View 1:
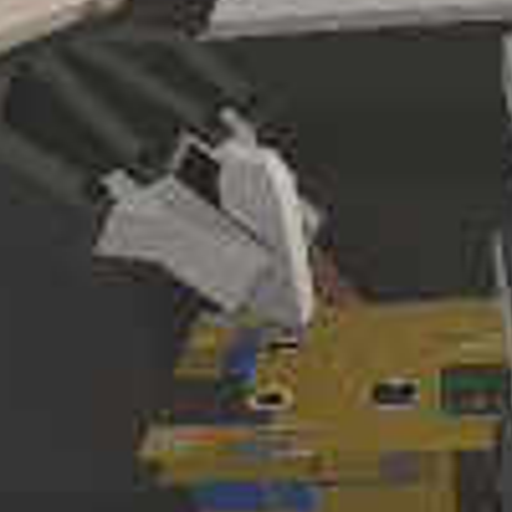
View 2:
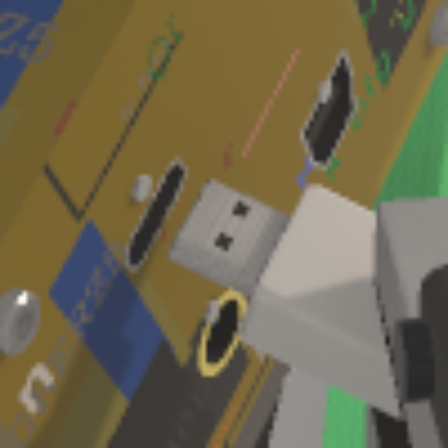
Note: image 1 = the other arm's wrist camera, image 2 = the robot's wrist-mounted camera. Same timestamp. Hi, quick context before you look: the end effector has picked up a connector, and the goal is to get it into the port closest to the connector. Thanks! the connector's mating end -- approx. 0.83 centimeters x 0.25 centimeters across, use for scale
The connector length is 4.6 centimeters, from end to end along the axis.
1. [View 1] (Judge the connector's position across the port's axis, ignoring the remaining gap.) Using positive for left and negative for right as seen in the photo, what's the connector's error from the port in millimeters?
-0.6 mm
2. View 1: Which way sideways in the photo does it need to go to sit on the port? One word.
left
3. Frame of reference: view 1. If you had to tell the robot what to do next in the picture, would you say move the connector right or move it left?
I'd say move it left.
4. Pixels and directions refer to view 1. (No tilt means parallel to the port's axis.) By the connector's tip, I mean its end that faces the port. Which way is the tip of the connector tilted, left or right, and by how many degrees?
Right, 3 degrees
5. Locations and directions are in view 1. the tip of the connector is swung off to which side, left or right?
right
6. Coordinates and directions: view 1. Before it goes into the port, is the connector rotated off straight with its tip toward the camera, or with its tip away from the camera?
It's rotated with its tip away from the camera.
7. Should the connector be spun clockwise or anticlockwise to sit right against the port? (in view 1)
anticlockwise
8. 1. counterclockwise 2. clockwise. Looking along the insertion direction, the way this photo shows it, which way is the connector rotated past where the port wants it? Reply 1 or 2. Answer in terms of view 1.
2
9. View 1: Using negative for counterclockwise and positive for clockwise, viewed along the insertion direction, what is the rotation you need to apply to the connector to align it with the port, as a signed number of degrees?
-23°
